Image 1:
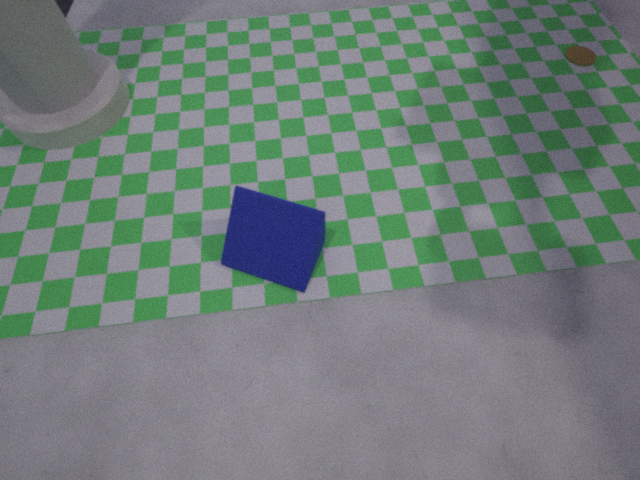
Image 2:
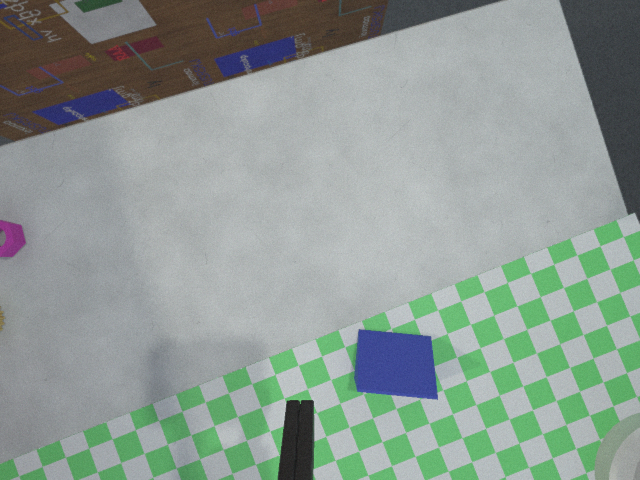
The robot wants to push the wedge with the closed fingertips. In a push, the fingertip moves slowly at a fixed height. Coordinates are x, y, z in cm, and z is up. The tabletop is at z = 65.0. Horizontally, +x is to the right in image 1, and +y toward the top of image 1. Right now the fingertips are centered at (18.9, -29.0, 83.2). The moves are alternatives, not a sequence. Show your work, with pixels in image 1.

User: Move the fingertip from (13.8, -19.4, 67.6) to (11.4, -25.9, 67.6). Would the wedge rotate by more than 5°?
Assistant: Center of mass: (275, 236)
Path: (276, 148) to (228, 238)
Looking along the push, its line passes 2.0 cm right of the center of mass.
Pushing on the right turns it counterclockwise.
Answer: Yes.

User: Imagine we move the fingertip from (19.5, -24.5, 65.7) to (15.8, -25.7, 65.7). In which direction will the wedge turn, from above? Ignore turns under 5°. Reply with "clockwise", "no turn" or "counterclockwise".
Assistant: Center of mass: (275, 236)
Path: (367, 231) to (307, 249)
Looking along the push, its line passes 1.2 cm left of the center of mass.
Pushing on the left turns it clockwise.
Answer: clockwise

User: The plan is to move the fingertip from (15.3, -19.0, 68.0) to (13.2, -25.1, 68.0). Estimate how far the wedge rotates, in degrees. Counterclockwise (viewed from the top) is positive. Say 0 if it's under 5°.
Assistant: Center of mass: (275, 236)
Path: (300, 138) to (259, 221)
Looking along the push, its line passes 0.7 cm right of the center of mass.
Pushing on the right turns it counterclockwise.
Answer: 23

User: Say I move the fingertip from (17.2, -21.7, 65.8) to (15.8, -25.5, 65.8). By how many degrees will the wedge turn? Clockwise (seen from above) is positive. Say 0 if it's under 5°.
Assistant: Center of mass: (275, 236)
Path: (329, 193) to (308, 244)
Looking along the push, its line passes 2.0 cm left of the center of mass.
Pushing on the left turns it clockwise.
Answer: 25

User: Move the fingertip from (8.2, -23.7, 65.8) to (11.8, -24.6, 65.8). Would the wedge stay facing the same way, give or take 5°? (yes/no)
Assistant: Center of mass: (275, 236)
Path: (187, 220) to (243, 232)
Looking along the push, its line passes 0.1 cm left of the center of mass.
That leaves almost no lever to turn it.
Answer: yes

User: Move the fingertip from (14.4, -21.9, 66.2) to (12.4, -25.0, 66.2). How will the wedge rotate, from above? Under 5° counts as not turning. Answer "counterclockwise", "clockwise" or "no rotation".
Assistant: Center of mass: (275, 236)
Path: (286, 193) to (250, 235)
Looking along the push, its line passes 1.3 cm right of the center of mass.
Pushing on the right turns it counterclockwise.
Answer: counterclockwise
